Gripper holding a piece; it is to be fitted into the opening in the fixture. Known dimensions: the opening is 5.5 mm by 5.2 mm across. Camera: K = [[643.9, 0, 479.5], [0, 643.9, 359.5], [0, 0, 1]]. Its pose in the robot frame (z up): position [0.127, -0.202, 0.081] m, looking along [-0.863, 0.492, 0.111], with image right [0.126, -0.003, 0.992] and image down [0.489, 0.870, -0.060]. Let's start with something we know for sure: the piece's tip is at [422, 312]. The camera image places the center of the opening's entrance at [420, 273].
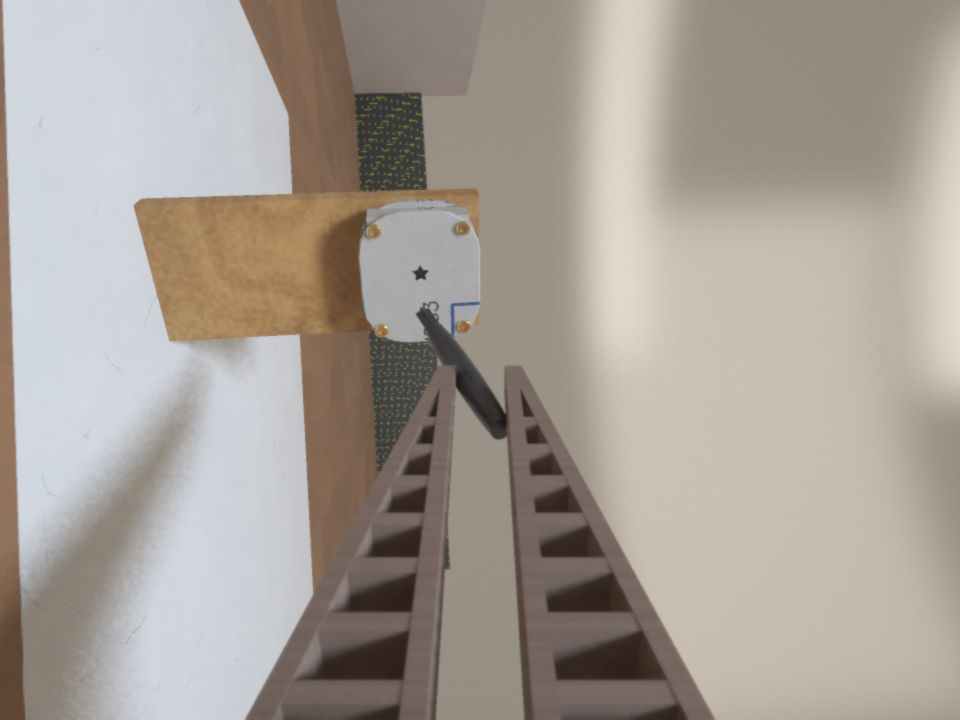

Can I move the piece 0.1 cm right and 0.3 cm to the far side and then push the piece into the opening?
Not yet. That move goes the wrong way. Tilt the piece's rear end 15 deg left and 6 deg to the near side, pivoting on its tip. Turn it 15 deg clockwise, as seen from its rear end. Shift the piece 0.1 cm right and 0.3 cm to the near side. Then slide it straight in.
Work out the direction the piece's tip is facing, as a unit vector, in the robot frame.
[-0.96, -0.09, -0.27]
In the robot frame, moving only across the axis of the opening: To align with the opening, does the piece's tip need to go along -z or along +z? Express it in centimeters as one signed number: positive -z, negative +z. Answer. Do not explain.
-0.1
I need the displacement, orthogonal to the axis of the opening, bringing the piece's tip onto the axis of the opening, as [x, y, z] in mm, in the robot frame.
[0.0, -3.3, 0.5]
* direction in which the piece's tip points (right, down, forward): [-0.38, -0.53, 0.76]
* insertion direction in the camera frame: [-0.13, -0.49, 0.86]
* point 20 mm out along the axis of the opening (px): [423, 298]
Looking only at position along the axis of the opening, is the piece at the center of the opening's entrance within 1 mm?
no
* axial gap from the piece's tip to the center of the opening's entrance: 2.2 cm
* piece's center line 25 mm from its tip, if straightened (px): [427, 353]
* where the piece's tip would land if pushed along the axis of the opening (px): [419, 283]
